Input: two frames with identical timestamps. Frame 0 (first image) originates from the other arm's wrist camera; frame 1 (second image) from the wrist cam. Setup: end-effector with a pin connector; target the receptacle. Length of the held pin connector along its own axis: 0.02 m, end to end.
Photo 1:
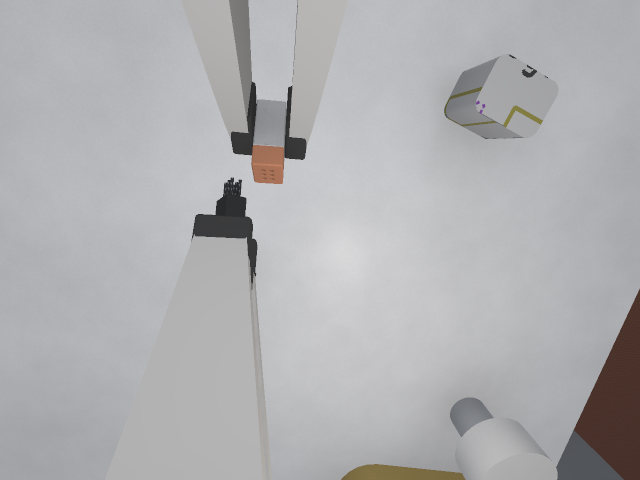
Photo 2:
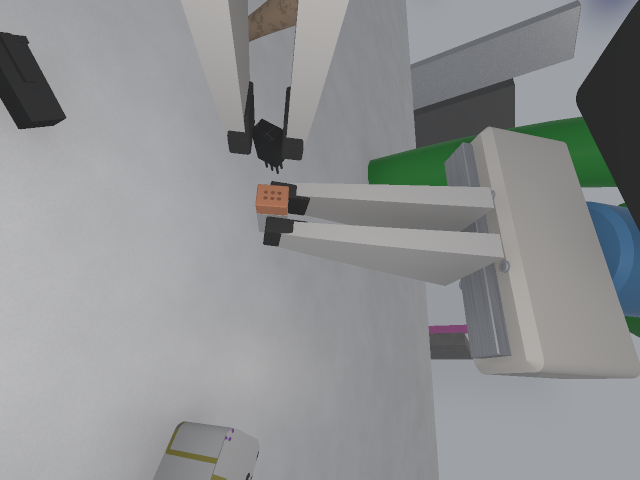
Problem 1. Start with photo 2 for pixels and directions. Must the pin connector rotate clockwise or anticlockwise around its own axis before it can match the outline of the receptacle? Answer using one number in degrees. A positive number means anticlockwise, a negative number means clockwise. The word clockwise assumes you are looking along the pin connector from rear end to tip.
32

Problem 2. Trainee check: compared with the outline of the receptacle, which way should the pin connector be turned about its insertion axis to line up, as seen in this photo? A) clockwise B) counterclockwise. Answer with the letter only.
B

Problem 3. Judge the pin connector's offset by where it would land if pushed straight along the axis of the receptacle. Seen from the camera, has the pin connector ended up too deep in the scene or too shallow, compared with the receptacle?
Too deep

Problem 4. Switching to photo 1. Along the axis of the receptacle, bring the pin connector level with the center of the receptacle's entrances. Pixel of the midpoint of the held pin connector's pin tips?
(234, 172)

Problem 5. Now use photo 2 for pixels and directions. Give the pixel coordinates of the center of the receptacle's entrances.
(272, 195)

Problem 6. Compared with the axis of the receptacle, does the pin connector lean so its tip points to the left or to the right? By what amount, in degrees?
Right, 6°

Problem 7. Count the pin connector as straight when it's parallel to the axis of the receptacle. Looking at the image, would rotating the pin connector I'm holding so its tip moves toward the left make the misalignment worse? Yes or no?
No

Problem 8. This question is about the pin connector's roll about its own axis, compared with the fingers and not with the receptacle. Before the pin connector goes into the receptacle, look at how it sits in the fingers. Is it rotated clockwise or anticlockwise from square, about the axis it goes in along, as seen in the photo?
It's rotated clockwise from square.

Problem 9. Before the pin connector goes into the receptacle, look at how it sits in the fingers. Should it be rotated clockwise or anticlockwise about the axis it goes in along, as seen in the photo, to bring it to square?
It should be rotated anticlockwise.

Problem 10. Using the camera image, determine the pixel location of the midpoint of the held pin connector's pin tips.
(274, 167)

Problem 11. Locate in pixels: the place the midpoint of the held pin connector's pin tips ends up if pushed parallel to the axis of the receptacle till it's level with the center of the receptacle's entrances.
(274, 172)

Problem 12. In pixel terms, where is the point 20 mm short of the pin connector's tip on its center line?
(267, 130)

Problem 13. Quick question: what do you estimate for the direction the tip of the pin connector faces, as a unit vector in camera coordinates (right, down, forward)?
[-0.01, 0.40, 0.92]

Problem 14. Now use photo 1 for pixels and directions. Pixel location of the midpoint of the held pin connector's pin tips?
(233, 181)

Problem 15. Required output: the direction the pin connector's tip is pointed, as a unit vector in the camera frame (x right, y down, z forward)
[0.03, -0.98, 0.21]

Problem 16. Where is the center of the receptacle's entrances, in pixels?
(267, 175)

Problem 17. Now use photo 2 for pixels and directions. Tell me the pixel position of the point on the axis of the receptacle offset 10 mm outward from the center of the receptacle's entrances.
(271, 180)

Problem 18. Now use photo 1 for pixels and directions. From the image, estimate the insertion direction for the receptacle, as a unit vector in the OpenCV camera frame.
[0.02, -0.95, 0.31]

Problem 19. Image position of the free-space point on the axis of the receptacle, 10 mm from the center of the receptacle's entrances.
(265, 203)

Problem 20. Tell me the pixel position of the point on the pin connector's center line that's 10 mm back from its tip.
(230, 212)

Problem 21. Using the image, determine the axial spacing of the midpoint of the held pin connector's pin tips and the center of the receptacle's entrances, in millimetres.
3.1 mm
